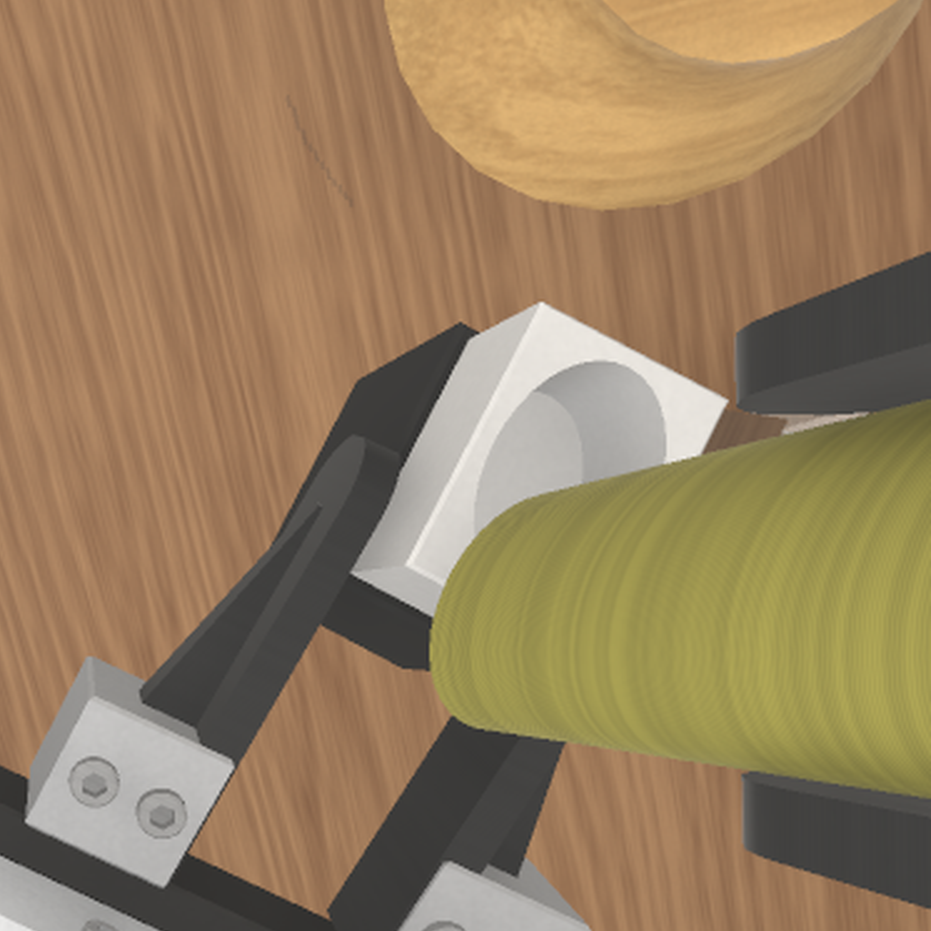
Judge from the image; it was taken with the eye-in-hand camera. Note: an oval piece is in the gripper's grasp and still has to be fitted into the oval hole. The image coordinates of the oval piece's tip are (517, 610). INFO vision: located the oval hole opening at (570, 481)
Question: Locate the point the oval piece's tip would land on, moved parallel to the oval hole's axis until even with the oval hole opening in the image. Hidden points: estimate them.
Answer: (502, 611)

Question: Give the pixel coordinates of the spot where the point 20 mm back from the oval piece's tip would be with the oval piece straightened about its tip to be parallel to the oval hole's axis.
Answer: (683, 607)

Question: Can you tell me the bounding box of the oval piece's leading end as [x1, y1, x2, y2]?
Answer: [435, 507, 599, 715]

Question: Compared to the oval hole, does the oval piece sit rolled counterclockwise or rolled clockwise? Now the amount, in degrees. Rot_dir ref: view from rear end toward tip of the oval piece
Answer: clockwise, 3°

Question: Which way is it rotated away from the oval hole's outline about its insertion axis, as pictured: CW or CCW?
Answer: CW

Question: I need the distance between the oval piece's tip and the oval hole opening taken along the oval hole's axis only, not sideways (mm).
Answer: 2.4 mm

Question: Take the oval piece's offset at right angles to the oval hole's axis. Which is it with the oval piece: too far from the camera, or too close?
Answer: Too close to the camera, 8.0 mm.

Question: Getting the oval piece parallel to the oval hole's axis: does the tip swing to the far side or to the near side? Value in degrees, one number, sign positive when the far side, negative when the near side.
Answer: 0

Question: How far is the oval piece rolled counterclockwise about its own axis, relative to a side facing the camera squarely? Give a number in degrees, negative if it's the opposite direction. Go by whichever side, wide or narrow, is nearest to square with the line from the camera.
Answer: -34
